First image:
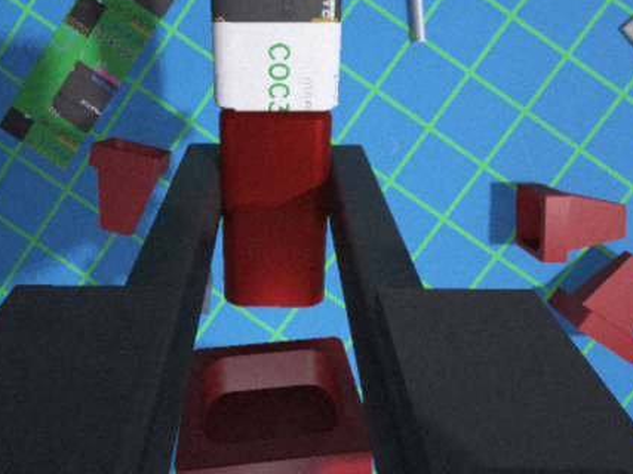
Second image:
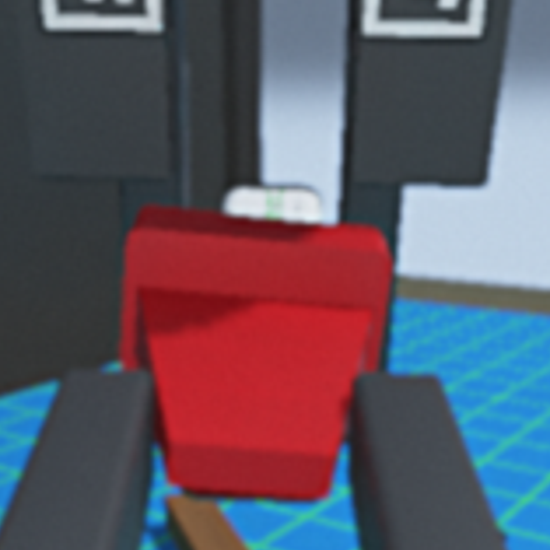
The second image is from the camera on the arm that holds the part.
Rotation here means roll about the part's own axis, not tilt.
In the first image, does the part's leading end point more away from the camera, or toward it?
toward
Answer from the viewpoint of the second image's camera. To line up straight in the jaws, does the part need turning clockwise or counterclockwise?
counterclockwise
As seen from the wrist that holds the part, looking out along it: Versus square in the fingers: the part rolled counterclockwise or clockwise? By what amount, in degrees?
5° clockwise
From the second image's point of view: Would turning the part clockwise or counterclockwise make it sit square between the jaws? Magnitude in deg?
5° counterclockwise
